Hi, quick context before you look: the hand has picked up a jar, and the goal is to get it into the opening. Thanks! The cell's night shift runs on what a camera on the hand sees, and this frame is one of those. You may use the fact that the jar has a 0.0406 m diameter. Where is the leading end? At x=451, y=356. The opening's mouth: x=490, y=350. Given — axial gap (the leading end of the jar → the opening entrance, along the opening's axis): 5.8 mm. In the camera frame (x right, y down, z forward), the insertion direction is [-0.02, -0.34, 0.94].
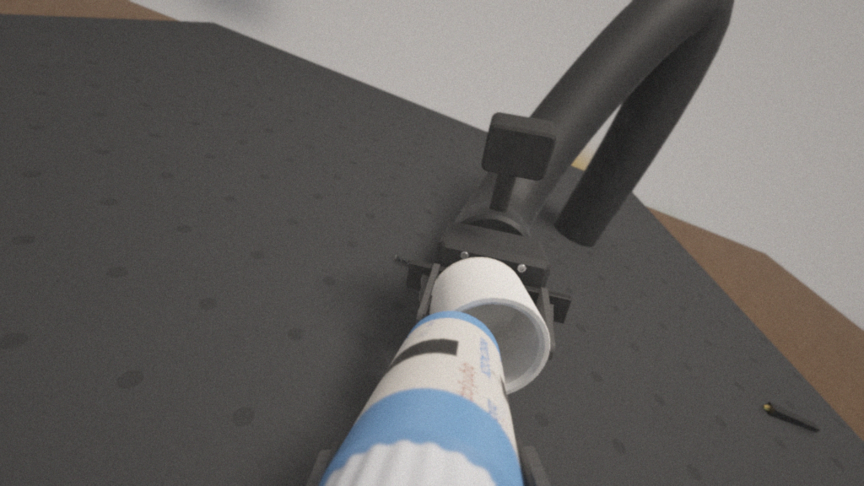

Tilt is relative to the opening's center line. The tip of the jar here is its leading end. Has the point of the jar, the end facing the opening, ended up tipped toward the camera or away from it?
Away from it

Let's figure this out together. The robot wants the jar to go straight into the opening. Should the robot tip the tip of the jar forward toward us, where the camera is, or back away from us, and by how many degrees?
Forward toward us, 17 degrees.

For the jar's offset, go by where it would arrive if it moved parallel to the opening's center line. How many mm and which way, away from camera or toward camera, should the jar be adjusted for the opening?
4.7 mm away from the camera.

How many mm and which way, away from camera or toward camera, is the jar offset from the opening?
4.7 mm toward the camera.

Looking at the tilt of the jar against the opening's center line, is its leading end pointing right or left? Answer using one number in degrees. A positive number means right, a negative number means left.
5

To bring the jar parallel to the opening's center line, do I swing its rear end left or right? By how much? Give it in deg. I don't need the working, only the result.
Right, 5 degrees
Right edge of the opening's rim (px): x=540, y=341
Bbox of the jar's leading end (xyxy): [409, 314, 494, 398]
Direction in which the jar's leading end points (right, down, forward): [0.13, -0.06, 0.99]
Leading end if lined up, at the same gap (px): x=492, y=358
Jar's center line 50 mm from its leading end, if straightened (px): x=463, y=465
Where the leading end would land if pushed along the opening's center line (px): x=450, y=348
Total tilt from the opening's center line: 18 degrees
